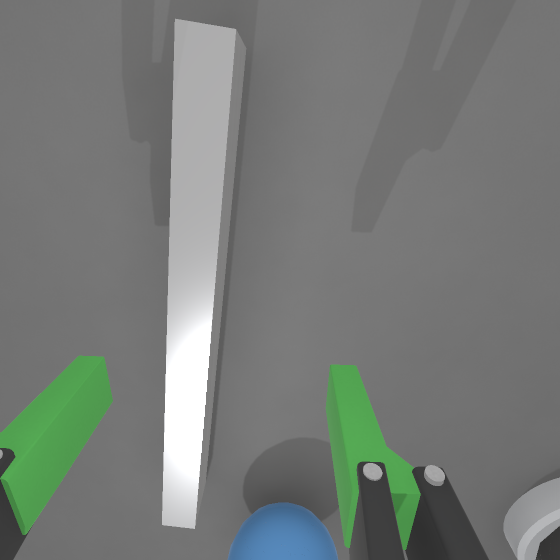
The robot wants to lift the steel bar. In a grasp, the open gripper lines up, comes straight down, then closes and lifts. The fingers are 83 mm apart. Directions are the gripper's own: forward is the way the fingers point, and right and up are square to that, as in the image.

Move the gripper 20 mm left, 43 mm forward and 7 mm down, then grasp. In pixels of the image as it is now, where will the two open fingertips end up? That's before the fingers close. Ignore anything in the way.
(110, 334) and (277, 340)

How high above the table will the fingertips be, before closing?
20 mm

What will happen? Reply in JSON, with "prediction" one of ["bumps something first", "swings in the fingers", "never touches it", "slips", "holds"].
{"prediction": "holds"}
